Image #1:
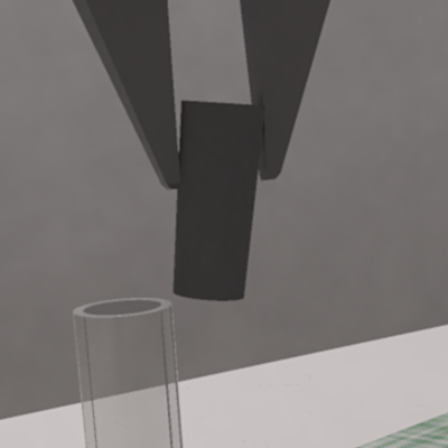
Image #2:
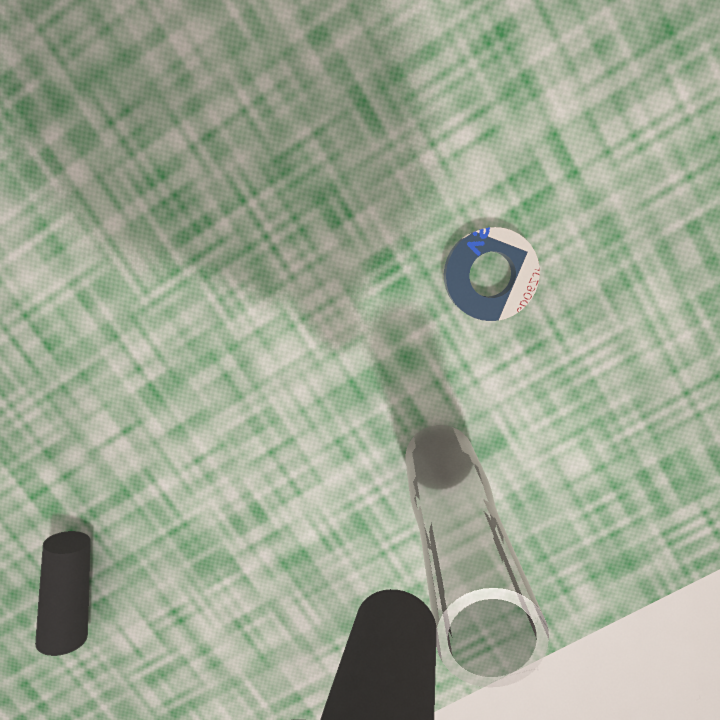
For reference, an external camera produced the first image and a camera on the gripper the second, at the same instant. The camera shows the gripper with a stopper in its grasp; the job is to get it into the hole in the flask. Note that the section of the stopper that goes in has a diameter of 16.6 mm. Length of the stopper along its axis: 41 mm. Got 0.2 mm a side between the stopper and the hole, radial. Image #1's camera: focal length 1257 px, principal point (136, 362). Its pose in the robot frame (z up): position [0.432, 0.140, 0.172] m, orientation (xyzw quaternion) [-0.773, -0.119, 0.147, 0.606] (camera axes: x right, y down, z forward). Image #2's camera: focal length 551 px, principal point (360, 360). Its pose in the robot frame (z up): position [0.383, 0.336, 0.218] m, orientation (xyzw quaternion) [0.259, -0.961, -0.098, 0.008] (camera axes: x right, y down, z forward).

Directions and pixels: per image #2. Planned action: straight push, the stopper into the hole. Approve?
Not yet. Tilt the stopper's back end 8.1° to the right and 2.3° away from the viewer, pivoting on its tip. Move the stopper 18 mm to the right and 6 mm away from the viewer. Then slide it straight in.
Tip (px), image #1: (208, 294)
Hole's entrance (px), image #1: (122, 307)
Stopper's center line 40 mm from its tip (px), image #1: (222, 106)
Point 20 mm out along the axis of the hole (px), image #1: (114, 215)
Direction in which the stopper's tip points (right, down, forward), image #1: [-0.06, 0.97, 0.21]
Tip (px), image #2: (395, 626)
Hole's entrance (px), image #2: (492, 638)
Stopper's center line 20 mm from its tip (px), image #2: (380, 709)
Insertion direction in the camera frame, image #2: [0.04, -0.19, 0.98]
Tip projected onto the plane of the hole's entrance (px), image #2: (395, 621)
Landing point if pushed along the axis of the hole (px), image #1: (208, 300)
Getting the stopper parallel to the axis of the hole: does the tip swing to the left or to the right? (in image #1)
Right
